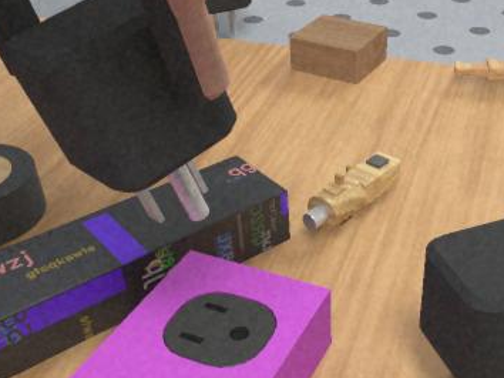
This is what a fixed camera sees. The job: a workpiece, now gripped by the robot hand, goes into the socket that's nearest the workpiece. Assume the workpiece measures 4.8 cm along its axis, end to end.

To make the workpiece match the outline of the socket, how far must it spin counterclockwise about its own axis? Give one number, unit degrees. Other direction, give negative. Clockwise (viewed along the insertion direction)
27

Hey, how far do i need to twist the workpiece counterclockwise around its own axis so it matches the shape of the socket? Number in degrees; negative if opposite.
27

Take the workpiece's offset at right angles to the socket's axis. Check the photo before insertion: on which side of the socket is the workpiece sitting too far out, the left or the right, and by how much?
The left, 3.3 mm

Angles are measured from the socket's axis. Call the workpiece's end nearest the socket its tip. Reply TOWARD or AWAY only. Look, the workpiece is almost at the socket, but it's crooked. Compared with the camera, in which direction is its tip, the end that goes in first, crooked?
TOWARD

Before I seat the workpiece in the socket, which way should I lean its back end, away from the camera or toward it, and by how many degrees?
Toward the camera, by 6 degrees.

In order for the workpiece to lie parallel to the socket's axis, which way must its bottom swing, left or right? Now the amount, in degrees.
left, 17°

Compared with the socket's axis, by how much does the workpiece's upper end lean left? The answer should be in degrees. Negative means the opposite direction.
17
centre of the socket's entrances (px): [220, 327]
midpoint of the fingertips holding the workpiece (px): [114, 78]
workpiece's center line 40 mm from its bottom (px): [105, 55]
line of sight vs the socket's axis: 46°
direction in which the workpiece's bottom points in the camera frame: [0.30, 0.76, 0.57]
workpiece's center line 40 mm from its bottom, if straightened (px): [163, 48]
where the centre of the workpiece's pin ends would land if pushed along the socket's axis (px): [207, 328]
